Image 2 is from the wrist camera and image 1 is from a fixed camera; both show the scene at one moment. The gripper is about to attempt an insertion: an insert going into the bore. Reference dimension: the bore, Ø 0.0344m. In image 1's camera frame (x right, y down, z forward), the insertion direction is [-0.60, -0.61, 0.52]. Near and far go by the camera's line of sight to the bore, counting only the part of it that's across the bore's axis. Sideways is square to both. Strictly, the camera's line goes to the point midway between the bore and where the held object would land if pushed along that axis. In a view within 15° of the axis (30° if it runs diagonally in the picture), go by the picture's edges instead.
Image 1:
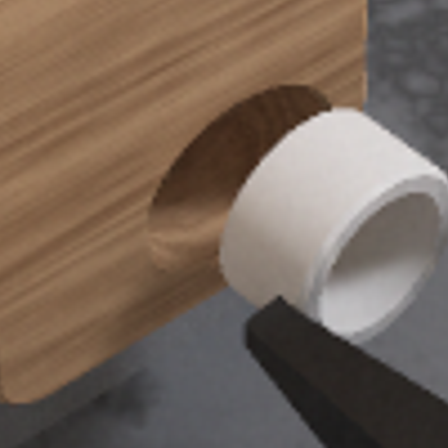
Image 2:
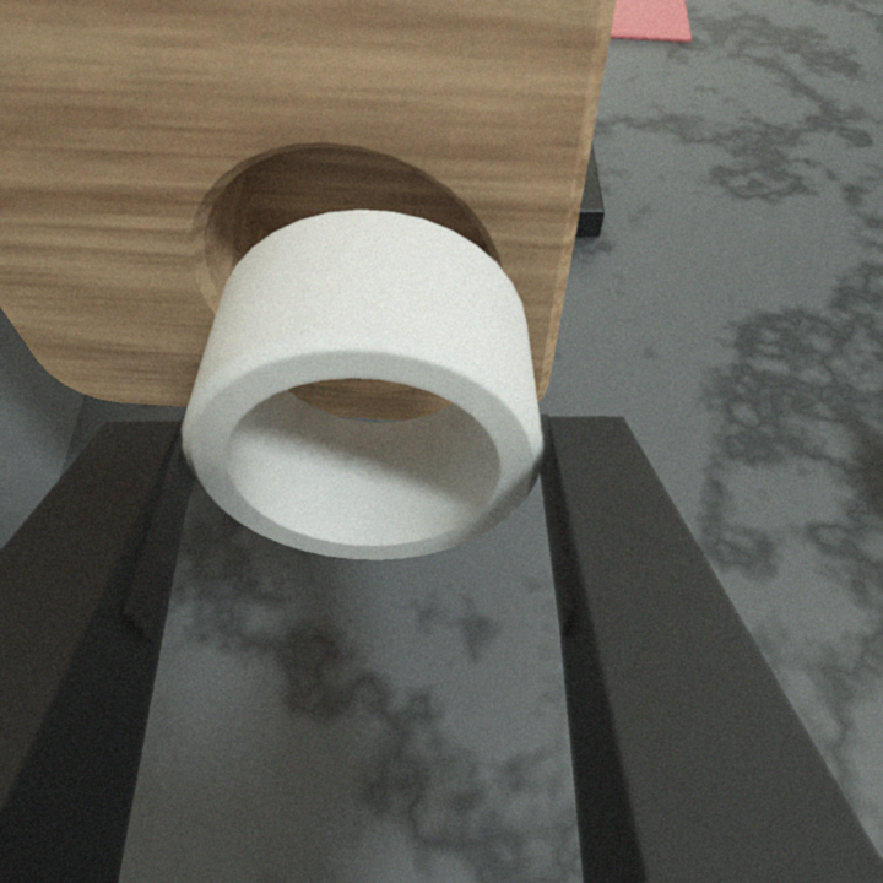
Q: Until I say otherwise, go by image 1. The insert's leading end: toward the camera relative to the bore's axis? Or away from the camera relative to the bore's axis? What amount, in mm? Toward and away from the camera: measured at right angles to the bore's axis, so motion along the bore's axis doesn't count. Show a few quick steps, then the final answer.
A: Image 1: leading end at [299, 202], bore at [241, 180]
Image 2: leading end at [374, 346], bore at [348, 289]
Let g be the gap along the axis, d the offset away from image 1's camera, and s the offset downward in image 1
s ≈ -4.0 mm
In image 1 it looks 8.7 mm out along the axis: 0.86 g + 0.51 d = 8.7
In image 2 it looks 4.2 mm across the axis (right is positive): 0.7 d - 0.72 s = 4.2
Solving: g = 9.0 mm, d = 1.9 mm
Final answer: 1.9 mm away
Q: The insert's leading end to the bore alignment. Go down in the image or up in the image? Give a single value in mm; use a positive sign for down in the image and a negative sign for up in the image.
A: +4.0
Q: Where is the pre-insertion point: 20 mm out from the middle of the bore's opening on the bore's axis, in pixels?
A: [321, 261]
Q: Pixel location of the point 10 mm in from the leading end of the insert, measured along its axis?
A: [345, 237]
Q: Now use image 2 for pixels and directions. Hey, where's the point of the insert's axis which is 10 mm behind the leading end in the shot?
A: [369, 413]
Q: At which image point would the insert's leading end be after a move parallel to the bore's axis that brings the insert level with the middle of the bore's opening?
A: [386, 291]
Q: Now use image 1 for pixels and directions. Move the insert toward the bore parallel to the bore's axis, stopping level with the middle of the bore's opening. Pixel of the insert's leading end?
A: [263, 166]
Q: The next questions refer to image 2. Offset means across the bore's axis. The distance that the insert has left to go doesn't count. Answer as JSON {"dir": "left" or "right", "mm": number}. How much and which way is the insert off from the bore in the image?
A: {"dir": "right", "mm": 4.2}
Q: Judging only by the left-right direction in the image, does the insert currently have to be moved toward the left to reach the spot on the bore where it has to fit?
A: Yes
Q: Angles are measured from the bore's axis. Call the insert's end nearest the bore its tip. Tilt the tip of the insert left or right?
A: Right
